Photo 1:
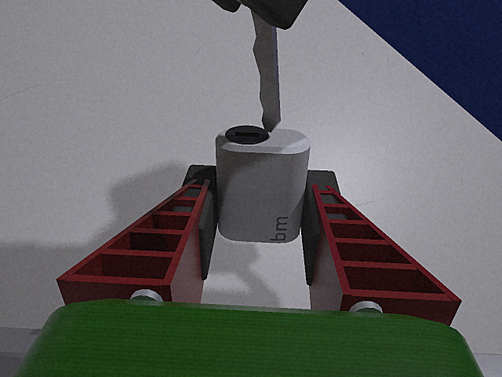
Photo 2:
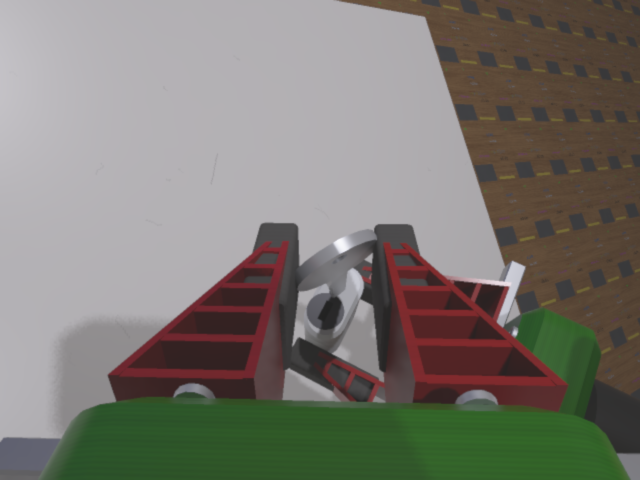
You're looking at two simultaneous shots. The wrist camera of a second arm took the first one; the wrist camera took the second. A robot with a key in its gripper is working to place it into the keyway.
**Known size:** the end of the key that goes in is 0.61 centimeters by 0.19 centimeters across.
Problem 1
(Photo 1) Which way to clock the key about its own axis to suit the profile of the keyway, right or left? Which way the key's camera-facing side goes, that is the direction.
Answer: Right
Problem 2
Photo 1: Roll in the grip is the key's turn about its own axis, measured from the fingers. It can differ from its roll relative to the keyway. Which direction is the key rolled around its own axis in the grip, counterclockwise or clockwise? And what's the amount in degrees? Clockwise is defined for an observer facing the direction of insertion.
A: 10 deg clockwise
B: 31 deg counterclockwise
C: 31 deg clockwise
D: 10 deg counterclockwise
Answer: B
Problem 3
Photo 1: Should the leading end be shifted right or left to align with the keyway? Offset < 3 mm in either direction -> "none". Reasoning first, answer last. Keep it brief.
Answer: Leading end at [269, 130], keyway at [247, 134]
Gap along the axis ≈ 1.7 mm
Pushed straight in, it lands at [269, 136]
Its miss has a component of 22.6 px right
Scale that way ≈ 3.62 px/mm
Offset = 22.6 / 3.62 = 6.2 mm
Answer: Left
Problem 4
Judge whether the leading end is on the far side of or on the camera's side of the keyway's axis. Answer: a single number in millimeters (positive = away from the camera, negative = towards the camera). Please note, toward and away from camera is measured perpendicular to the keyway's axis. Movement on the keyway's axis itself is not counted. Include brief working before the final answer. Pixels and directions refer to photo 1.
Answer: Photo 1: leading end at [269, 130], keyway at [247, 134]
Photo 2: leading end at [335, 293], keyway at [325, 311]
Let g be the gap along the axis, d the offset away from photo 1's camera, and s the offset to the right in photo 1
s ≈ 6.2 mm
In photo 1 it looks 1.2 mm out along the axis: 0.9 g + 0.43 d - 0.01 s = 1.2
In photo 2 it looks 2.6 mm across the axis (right is positive): -0.94 d + 0.35 s = 2.6
Solving: g = 1.6 mm, d = -0.5 mm
Answer: -0.5
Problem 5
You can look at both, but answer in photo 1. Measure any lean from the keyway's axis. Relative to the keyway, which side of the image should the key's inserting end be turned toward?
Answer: Left
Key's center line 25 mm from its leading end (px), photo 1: [263, 33]
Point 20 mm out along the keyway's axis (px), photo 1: [248, 60]
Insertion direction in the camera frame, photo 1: [-0.02, 0.83, 0.56]
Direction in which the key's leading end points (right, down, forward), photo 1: [0.09, 0.83, 0.56]
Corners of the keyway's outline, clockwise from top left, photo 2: [326, 300], [333, 303], [324, 322], [317, 318]
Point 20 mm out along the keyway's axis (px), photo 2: [327, 293]
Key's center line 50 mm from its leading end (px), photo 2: [336, 252]
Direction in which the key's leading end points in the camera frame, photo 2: [0.03, 0.29, 0.96]
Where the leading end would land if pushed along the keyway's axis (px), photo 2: [335, 294]
